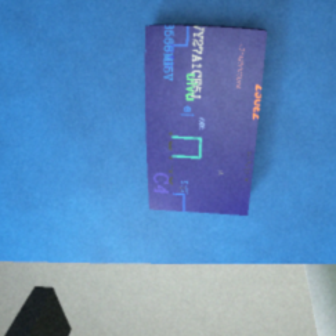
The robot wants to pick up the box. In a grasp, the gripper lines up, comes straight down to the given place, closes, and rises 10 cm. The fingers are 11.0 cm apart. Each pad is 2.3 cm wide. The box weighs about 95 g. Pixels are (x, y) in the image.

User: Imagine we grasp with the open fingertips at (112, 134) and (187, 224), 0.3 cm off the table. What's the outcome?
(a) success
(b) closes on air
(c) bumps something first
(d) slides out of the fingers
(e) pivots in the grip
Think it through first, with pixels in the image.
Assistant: Way in: clear.
The fingers overlap it by 2.8 cm from their tips.
They meet a corner or a slope.
That's too steep for friction to hold.
Answer: d
